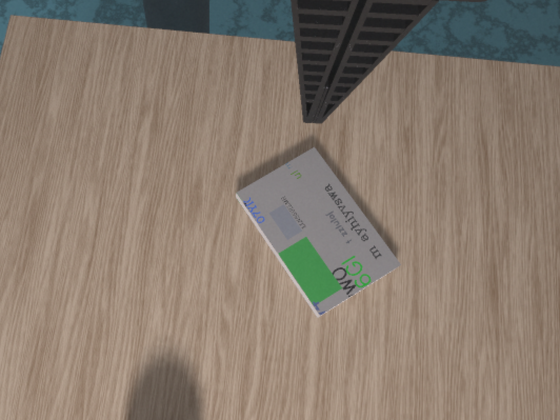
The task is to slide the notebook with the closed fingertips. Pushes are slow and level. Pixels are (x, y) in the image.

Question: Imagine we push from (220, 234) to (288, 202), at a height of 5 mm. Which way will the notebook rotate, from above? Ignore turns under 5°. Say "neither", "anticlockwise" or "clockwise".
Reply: clockwise
